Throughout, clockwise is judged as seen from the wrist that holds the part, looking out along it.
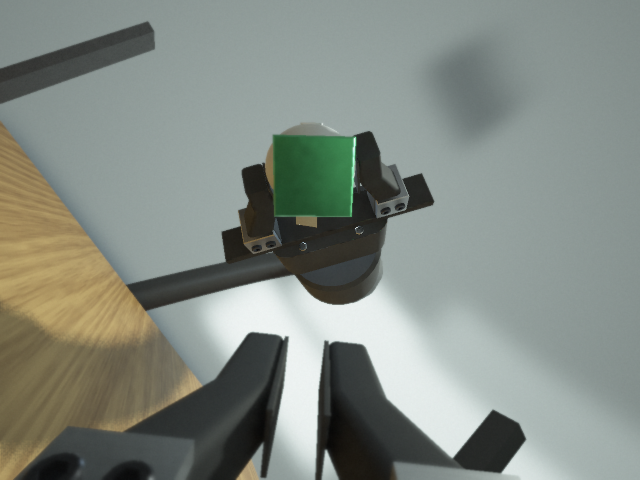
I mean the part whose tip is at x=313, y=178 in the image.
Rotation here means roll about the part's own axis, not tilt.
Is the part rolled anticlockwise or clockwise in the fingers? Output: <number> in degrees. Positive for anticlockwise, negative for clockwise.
17
